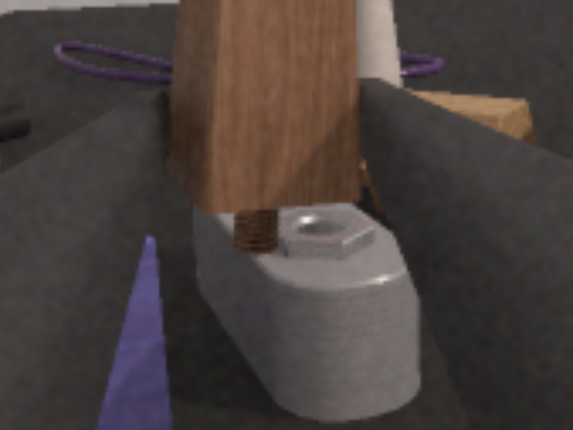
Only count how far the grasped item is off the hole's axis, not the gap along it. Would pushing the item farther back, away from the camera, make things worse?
No

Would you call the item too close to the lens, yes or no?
Yes

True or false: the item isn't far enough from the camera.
True

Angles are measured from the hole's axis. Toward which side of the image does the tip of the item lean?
Left

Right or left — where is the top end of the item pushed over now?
It is pushed over to the right.

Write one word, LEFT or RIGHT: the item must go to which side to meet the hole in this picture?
RIGHT

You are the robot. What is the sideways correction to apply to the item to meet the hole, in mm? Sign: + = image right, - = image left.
+12.0 mm
